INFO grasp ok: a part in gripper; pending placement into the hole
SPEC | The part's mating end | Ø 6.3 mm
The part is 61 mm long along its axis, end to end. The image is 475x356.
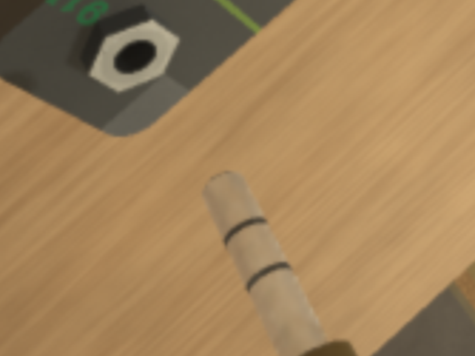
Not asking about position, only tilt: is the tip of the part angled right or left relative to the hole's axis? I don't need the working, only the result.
Right
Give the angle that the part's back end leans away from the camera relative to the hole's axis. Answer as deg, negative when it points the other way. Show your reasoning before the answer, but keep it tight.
Tip at (220,181)
20 mm back along its center line: (279,299)
If it were straight, that would be at (288,291)
The difference has a component of 2.1 px farther from the camera
At about 3.36 px/mm, that's 2.1 / 3.36 = 0.6 mm
Its back end leans asin(0.6 / 20) = 2° that way, so its tip points closer to the camera
Answer: 2
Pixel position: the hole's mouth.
(135,56)
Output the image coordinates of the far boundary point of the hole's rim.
(143,69)
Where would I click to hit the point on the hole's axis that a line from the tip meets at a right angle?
(211,181)
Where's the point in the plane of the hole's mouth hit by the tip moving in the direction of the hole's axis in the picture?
(144,58)
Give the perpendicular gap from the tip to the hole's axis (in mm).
1.7
